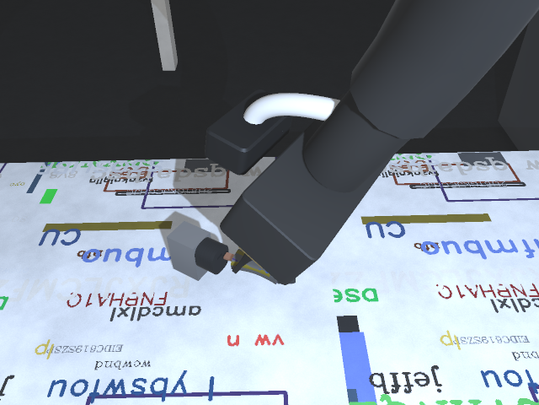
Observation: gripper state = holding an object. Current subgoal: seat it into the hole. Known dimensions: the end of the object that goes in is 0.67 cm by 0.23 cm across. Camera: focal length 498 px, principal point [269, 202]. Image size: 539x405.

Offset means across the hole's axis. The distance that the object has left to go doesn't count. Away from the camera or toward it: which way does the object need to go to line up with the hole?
toward

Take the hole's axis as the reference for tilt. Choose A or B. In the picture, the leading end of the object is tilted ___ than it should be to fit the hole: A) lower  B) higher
A

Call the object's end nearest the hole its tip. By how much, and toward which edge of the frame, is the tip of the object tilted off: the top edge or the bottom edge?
6° toward the bottom edge

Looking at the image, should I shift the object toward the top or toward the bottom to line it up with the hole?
Shift it toward the bottom of the image.

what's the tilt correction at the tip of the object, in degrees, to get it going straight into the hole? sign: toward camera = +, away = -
-8°
